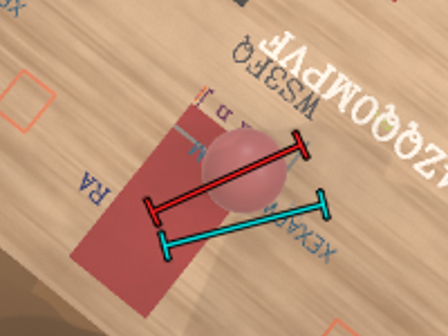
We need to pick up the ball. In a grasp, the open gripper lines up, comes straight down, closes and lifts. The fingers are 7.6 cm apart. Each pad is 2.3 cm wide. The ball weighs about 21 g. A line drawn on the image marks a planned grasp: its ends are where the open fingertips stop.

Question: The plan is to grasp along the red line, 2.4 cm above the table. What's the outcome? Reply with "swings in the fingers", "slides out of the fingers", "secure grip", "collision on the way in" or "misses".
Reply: secure grip
